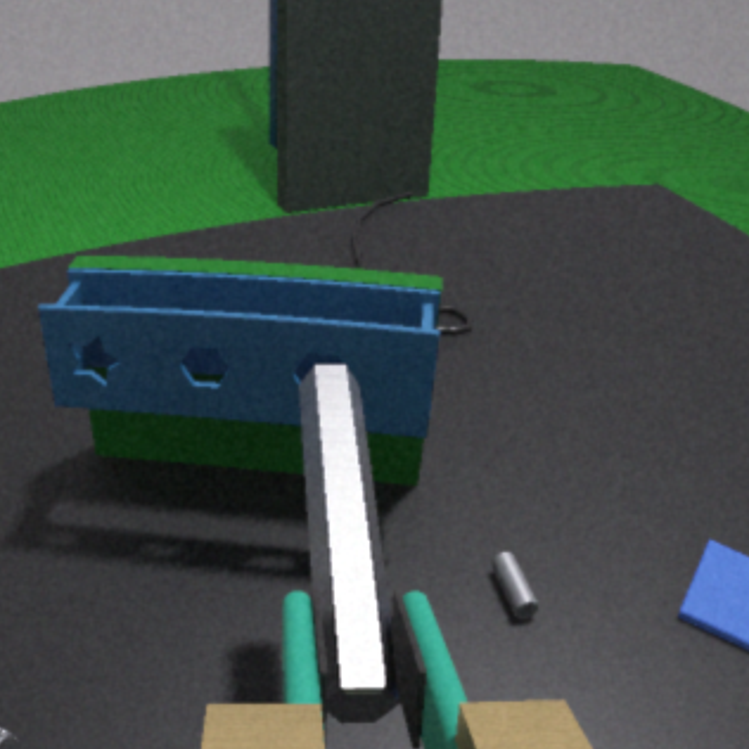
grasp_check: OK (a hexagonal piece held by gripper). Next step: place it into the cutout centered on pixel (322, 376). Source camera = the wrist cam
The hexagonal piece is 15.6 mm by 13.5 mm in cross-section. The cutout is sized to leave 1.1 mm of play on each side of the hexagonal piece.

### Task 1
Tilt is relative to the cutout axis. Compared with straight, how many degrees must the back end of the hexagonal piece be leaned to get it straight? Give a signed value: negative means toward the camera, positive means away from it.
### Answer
-6°
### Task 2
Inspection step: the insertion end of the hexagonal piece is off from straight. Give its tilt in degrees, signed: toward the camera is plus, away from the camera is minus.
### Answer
6°
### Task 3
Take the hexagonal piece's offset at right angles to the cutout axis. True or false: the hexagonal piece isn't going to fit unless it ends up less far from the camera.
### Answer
False
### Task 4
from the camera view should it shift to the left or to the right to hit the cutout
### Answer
to the left
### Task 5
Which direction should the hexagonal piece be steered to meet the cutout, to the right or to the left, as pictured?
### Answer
It should be steered to the left.
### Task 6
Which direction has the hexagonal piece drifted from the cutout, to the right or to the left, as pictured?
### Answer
It has drifted to the right.
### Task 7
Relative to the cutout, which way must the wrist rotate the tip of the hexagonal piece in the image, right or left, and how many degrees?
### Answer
Right, 11 degrees
